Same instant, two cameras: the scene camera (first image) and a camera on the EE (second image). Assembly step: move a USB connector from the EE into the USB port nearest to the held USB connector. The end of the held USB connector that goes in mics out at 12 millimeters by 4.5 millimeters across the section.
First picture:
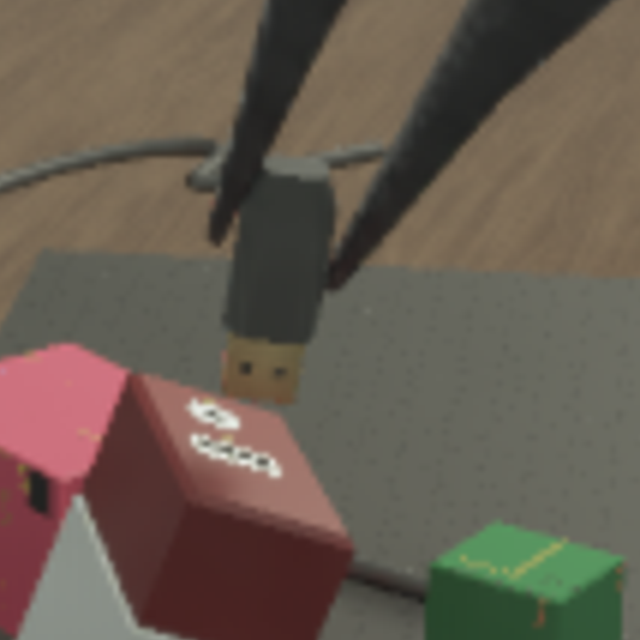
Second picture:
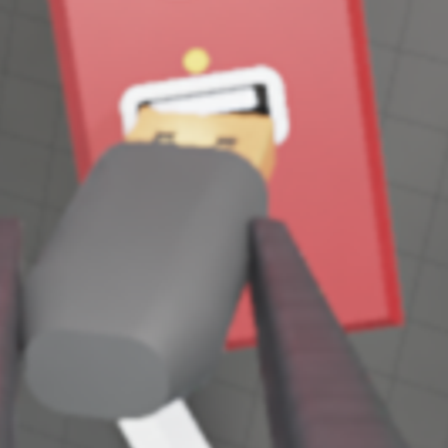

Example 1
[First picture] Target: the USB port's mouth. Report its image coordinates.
(234, 454)

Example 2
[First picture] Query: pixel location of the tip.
(257, 394)

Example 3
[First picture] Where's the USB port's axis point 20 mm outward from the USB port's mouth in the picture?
(281, 342)

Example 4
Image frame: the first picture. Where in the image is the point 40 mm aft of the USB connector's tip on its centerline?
(296, 167)

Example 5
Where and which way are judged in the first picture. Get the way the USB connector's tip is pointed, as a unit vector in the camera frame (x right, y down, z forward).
[-0.14, 0.85, 0.50]

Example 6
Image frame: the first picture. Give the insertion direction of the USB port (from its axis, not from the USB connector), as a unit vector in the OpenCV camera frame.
[-0.37, 0.88, 0.30]

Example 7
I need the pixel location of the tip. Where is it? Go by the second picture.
(208, 135)

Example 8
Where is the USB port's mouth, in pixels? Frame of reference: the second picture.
(204, 116)

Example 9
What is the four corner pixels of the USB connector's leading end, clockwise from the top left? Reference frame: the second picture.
(141, 106), (276, 117), (275, 164), (142, 152)

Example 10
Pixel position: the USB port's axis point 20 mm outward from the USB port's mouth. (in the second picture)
(215, 171)

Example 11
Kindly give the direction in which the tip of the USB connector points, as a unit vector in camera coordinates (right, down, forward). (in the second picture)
[0.26, -0.39, 0.88]

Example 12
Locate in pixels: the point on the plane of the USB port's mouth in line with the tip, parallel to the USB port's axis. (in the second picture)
(202, 108)

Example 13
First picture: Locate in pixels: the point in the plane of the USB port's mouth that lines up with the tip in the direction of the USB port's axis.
(233, 452)

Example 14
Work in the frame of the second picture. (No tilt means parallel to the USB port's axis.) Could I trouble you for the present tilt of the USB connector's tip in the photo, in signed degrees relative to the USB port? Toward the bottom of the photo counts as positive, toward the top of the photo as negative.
-11°

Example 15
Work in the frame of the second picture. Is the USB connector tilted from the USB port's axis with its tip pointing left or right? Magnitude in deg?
Right, 13 degrees

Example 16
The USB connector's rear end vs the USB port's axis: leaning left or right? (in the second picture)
Left

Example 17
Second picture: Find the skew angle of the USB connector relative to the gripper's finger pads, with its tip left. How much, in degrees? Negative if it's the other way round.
-15

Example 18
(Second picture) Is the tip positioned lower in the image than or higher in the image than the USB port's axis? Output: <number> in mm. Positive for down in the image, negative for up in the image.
-0.7

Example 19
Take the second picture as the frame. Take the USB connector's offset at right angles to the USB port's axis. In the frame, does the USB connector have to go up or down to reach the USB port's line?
It has to go down in the frame.

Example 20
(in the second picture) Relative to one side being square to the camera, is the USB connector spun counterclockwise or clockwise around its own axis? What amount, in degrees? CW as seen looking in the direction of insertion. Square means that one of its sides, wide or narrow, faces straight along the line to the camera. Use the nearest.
Counterclockwise, 22 degrees

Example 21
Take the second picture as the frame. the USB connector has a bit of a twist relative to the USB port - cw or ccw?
cw

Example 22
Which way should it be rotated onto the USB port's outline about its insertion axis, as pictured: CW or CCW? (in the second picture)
CCW
